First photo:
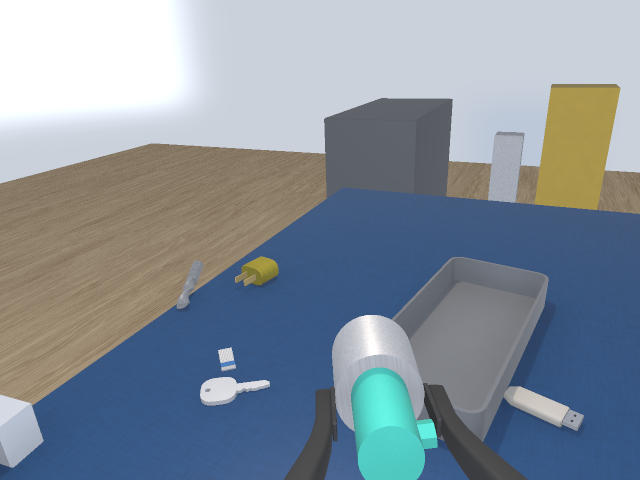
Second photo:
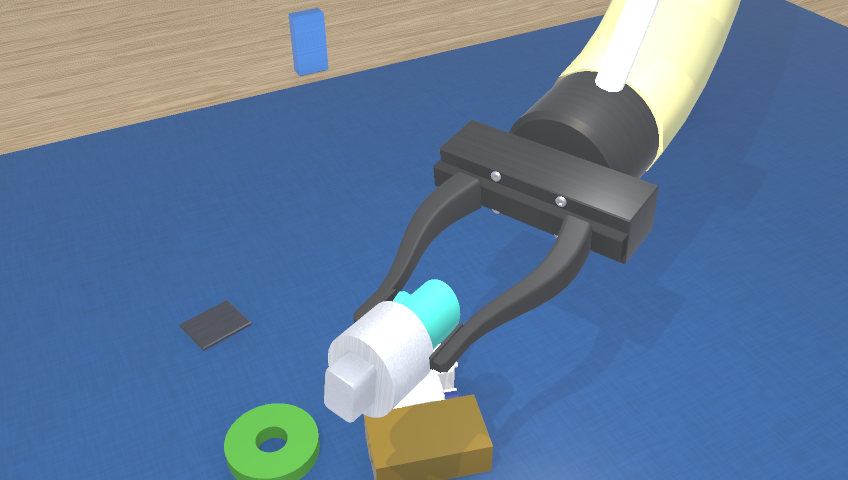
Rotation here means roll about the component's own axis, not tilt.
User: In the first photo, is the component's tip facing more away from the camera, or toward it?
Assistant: away

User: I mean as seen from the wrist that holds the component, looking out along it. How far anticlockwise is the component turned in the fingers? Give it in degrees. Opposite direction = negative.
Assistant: 6.3

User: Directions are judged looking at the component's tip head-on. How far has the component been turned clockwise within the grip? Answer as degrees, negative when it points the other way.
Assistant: 6.3
